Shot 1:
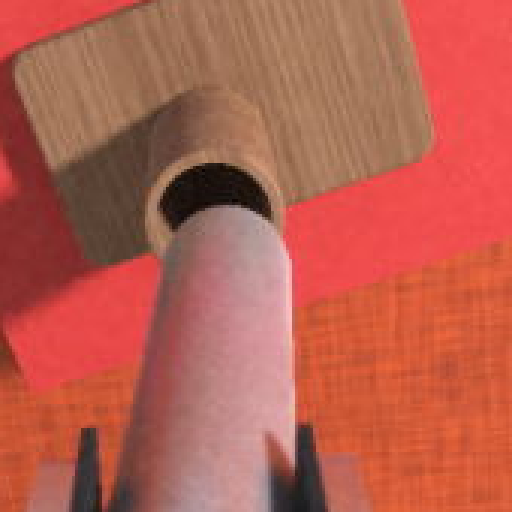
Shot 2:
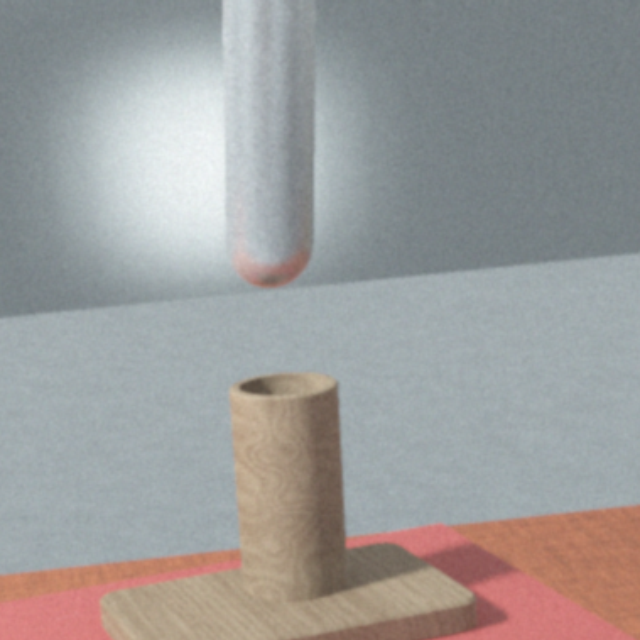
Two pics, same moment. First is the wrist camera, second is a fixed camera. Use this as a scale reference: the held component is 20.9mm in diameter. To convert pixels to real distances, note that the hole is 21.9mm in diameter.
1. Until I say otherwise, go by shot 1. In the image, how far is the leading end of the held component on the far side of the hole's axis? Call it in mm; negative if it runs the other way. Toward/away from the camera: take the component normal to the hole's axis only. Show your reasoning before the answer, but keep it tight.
Shot 1: tip at [228, 250], hole at [213, 220]
Shot 2: tip at [269, 286], hole at [283, 384]
Let g be the gap along the axis, d the offset away from shot 1's camera, and s the offset to the right in shot 1
s ≈ 2.1 mm
In shot 1 it looks 5.0 mm out along the axis: 0.31 g + 0.95 d - 0.01 s = 5.0
In shot 2 it looks 23.4 mm out along the axis: 0.97 g + 0.23 d - 0.02 s = 23.4
Solving: g = 24.8 mm, d = -2.8 mm
So: -2.8

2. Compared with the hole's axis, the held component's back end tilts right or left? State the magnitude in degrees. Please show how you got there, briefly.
Tip at [228, 250]
50 mm back along its center line: [216, 375]
If it were straight, that would be at [238, 375]
The difference has a component of 22.4 px left
At about 7.44 px/mm, that's 22.4 / 7.44 = 3.0 mm
Its back end leans asin(3.0 / 50) = 3° that way, so its tip points right
So: Left, 3°
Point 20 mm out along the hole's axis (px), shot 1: [215, 257]
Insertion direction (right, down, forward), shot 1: [0.00, -0.52, 0.86]
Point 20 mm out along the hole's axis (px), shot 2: [278, 303]
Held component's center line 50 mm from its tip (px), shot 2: [269, 69]
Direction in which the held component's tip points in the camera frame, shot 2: [0.03, 0.95, 0.30]
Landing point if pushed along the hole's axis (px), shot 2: [275, 387]
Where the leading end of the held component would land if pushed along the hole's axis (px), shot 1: [224, 205]

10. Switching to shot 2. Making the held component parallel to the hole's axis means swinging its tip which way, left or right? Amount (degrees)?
Right, 3°
